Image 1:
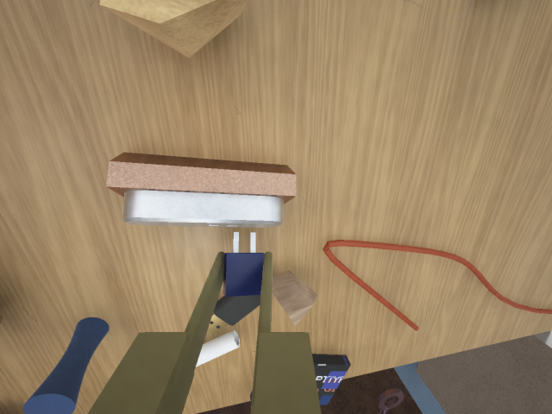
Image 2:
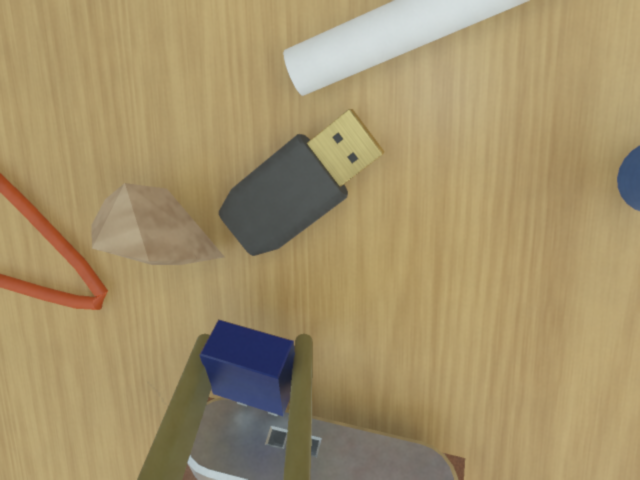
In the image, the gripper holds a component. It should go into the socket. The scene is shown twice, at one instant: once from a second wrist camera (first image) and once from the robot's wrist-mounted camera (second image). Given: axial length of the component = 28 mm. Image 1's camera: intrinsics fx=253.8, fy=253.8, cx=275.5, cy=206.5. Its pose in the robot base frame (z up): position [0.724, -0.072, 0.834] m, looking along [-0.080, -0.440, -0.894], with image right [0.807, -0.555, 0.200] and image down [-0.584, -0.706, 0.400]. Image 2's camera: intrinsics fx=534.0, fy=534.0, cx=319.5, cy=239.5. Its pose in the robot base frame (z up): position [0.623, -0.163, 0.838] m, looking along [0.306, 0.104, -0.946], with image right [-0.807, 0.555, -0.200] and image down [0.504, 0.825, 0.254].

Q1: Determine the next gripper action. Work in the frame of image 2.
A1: Turn the component 4 deg counterclockwise, as seen from its back end. Move the component 6.7 mm right and 9.4 mm closer to the camera. Then push it straight in.
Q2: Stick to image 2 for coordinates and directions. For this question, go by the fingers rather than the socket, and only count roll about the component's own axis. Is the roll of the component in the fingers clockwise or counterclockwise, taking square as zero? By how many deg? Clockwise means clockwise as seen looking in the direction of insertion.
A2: clockwise, 18 deg
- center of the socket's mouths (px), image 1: [223, 225]
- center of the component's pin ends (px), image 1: [244, 232]
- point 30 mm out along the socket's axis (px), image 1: [220, 296]
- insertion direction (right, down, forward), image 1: [0.00, -0.99, 0.17]
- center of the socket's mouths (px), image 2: [293, 441]
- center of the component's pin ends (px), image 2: [259, 405]
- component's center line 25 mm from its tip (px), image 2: [248, 354]
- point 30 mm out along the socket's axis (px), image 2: [287, 383]
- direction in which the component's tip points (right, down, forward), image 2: [0.00, 0.66, 0.75]
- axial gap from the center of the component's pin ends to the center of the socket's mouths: 2.5 mm
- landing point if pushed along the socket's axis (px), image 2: [259, 409]
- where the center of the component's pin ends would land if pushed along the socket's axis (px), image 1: [244, 227]
